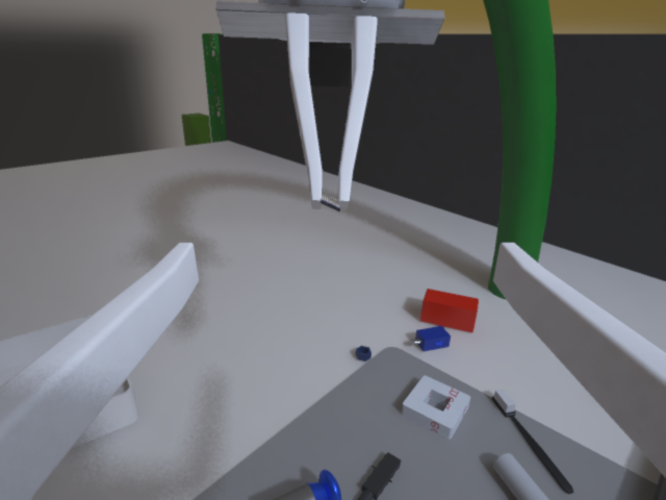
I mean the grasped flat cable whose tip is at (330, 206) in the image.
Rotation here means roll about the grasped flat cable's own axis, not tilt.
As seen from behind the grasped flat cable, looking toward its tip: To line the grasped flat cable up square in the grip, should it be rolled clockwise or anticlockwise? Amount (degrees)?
Clockwise, 23°
